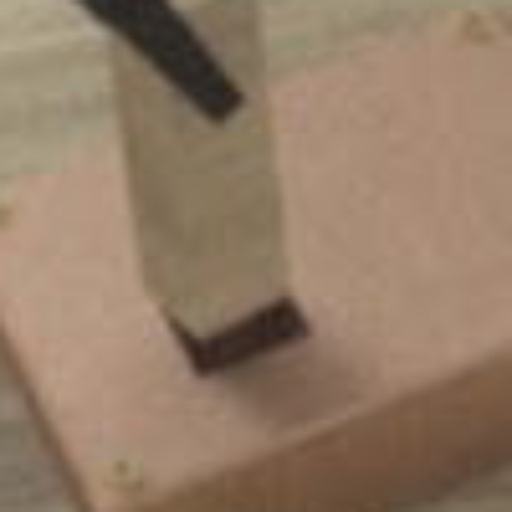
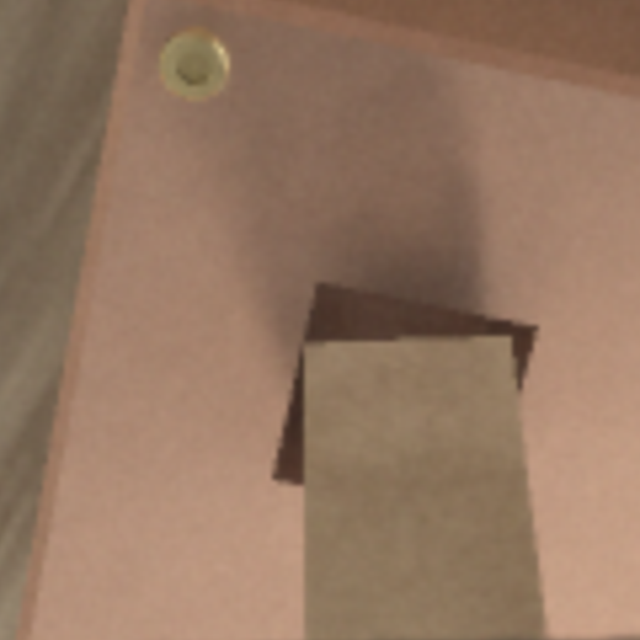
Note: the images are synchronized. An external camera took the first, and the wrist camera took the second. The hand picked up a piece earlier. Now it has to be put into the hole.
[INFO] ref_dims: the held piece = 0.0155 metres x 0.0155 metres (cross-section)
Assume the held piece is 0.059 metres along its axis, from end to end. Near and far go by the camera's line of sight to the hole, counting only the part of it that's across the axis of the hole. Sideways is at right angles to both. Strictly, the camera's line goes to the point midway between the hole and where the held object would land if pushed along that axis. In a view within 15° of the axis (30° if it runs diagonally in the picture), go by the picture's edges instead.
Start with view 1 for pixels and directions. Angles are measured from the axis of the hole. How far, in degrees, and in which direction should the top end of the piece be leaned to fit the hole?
5.4° to the left
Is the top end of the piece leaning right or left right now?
Right
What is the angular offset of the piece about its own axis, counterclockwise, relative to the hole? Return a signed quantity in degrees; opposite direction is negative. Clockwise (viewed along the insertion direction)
14.4
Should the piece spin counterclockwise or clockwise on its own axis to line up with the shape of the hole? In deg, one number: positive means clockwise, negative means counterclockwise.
14.4
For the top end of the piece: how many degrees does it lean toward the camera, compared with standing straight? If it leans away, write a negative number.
-2.8°
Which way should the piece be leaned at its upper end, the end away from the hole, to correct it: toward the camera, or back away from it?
Toward the camera
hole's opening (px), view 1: (236, 319)
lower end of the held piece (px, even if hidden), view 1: (216, 292)
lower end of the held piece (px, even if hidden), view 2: (409, 423)
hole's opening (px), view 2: (402, 404)
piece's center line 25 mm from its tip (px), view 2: (421, 618)
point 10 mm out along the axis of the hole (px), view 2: (405, 462)
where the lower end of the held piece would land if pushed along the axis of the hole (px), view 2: (407, 385)
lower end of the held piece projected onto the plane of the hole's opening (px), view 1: (225, 324)
